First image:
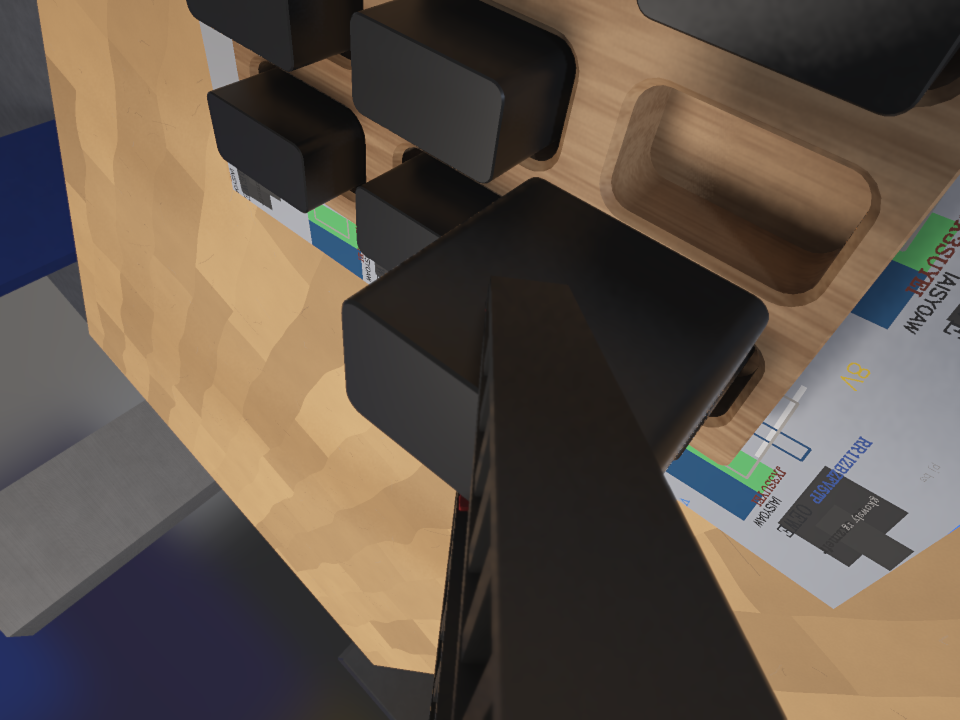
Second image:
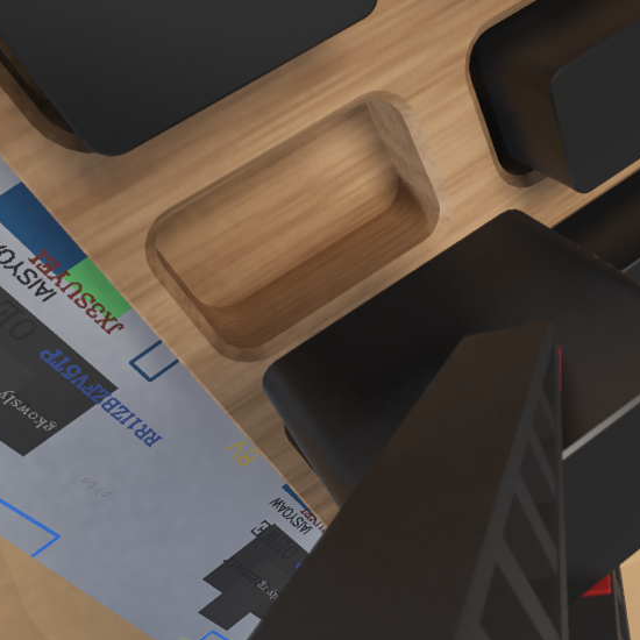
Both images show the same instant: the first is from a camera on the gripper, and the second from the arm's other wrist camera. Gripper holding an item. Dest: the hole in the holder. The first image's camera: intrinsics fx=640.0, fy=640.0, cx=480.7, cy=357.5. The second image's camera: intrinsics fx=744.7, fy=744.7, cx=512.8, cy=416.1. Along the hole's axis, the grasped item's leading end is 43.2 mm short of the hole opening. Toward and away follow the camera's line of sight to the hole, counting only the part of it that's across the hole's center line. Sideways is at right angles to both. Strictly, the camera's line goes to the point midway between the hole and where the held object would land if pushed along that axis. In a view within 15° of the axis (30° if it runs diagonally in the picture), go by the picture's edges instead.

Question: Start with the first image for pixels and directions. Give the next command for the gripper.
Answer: It's lined up and straight, so guide it straight in.
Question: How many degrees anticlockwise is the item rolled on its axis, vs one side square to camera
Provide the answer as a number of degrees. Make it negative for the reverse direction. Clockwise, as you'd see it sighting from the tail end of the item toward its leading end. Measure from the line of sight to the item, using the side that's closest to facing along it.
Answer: 19
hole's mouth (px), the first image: (721, 196)
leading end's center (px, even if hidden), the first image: (621, 289)
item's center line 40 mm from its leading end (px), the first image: (471, 434)
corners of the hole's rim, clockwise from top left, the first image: (639, 77), (884, 189), (799, 309), (600, 201)
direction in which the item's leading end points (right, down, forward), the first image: [0.62, -0.54, 0.57]
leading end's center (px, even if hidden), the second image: (424, 345)
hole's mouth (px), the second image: (315, 233)
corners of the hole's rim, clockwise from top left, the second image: (140, 239), (395, 88), (453, 228), (241, 365)
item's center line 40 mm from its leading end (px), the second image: (586, 504)
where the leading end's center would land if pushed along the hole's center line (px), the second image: (319, 242)
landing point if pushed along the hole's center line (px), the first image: (725, 188)
